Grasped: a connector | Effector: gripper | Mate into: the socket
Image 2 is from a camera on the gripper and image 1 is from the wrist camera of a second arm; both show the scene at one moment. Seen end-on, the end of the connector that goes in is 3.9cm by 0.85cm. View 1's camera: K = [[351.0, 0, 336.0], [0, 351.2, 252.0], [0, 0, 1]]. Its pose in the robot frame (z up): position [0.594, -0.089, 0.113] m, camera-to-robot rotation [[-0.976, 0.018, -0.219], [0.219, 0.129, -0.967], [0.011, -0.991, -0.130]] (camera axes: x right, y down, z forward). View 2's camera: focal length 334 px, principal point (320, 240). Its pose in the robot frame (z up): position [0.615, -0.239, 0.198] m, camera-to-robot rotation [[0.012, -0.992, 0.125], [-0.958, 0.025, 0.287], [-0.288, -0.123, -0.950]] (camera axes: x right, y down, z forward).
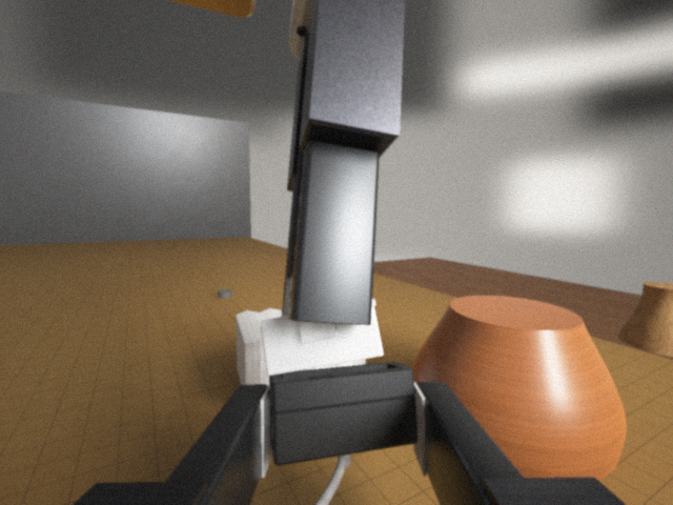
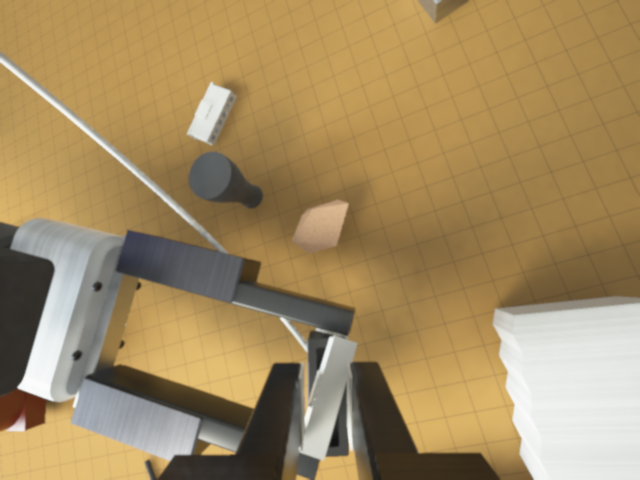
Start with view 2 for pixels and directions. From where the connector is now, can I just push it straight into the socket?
Not yet. Swing the connector's tail end 4° left and 7° away from the camera, pivoting on its leading end. Twist it 19° counterclockwise, as seen from its tail end. Move the connector 0.07 cm right and 0.50 cm away from the camera. Then push it straight in.
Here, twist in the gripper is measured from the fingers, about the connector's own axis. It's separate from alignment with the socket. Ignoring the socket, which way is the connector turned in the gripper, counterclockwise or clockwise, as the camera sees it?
It's turned clockwise in the gripper.
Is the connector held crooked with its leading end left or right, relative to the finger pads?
Left
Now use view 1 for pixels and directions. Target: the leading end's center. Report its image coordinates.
(326, 364)
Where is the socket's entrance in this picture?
(340, 370)
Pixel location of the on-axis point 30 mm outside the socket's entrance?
(336, 283)
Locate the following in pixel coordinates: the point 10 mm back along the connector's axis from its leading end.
(321, 334)
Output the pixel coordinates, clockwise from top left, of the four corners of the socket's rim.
(280, 374), (389, 363), (399, 367), (283, 379)
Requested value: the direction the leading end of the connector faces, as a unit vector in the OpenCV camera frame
[0.18, 0.97, -0.18]
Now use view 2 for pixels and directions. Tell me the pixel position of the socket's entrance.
(327, 396)
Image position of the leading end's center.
(325, 386)
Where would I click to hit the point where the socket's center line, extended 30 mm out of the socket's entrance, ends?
(328, 427)
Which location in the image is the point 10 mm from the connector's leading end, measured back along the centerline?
(327, 390)
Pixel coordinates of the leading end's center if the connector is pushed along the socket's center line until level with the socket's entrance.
(325, 383)
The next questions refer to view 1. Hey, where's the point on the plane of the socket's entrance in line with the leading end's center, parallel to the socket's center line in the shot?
(326, 372)
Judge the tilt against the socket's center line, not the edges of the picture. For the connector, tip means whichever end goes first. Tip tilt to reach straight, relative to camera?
2° away from the camera.
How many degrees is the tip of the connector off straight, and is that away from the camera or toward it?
2°, toward the camera
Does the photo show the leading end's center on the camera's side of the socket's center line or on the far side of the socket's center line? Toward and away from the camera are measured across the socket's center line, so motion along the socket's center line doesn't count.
Camera's side
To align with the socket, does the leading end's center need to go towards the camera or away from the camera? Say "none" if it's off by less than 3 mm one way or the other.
none
